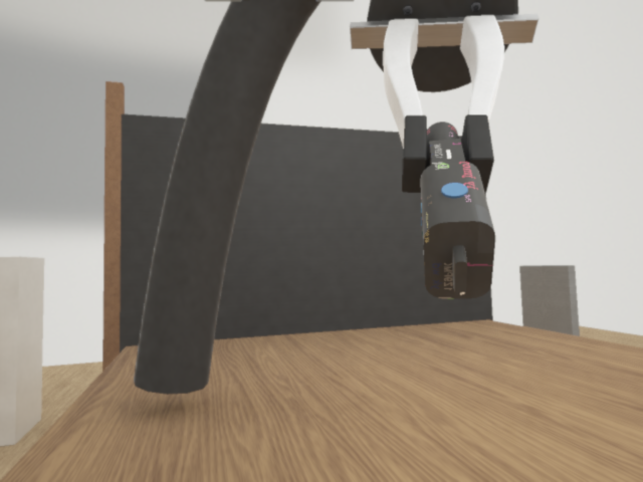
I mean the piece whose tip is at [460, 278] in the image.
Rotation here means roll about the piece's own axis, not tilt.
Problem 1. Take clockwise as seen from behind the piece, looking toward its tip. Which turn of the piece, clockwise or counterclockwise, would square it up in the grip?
counterclockwise
